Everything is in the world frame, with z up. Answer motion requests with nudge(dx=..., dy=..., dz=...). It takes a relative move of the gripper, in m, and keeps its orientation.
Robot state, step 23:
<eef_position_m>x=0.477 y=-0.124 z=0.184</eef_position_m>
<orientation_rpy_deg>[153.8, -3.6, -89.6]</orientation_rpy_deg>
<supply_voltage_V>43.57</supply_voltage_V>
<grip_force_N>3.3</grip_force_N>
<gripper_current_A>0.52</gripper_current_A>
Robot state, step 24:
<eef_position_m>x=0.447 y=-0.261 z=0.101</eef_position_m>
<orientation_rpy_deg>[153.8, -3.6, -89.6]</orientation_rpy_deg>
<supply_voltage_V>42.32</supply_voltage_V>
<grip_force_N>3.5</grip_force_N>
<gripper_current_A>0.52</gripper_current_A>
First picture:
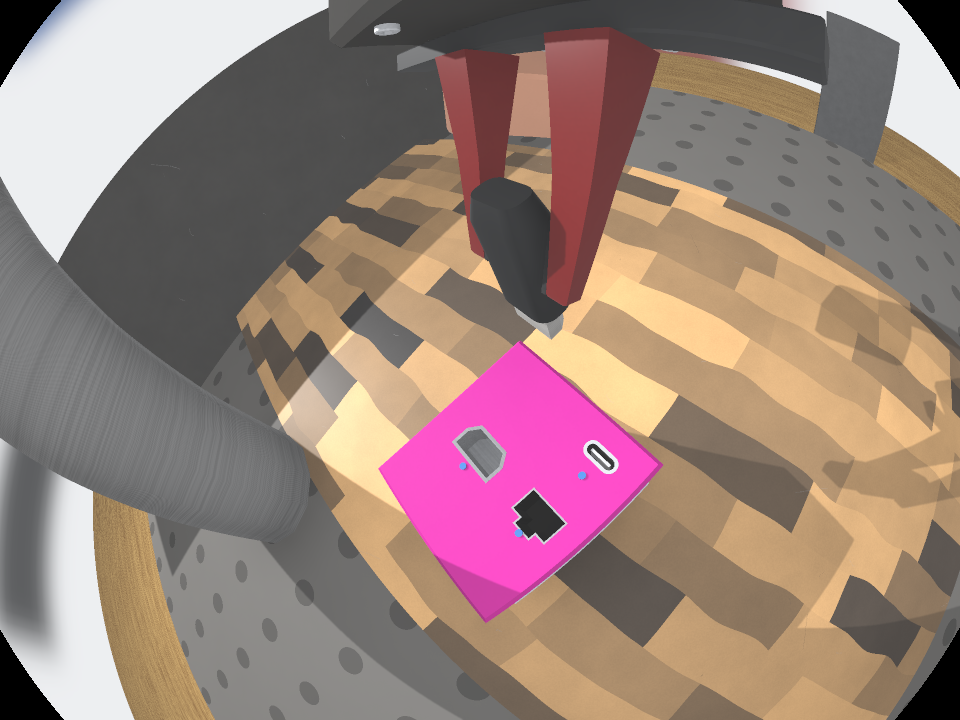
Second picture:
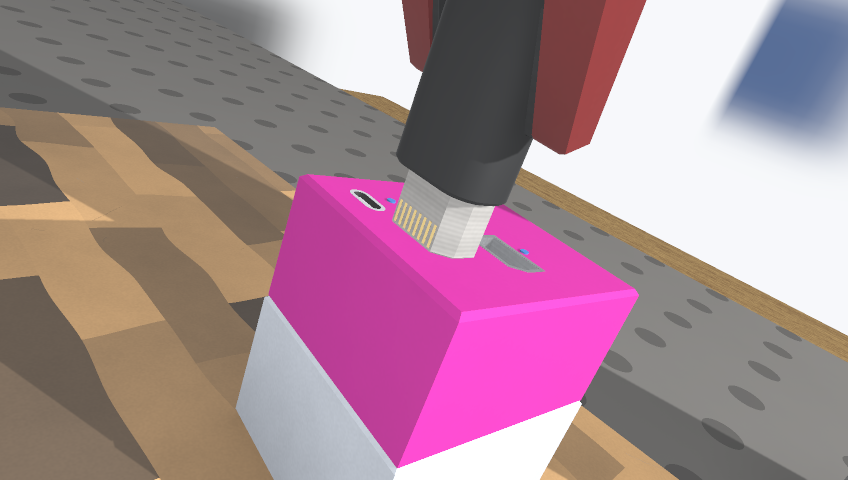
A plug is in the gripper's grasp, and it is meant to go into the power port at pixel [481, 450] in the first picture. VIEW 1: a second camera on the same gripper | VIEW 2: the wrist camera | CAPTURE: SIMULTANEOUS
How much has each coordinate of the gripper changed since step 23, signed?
x=-0.030 y=-0.137 z=-0.083

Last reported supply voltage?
42.32 V
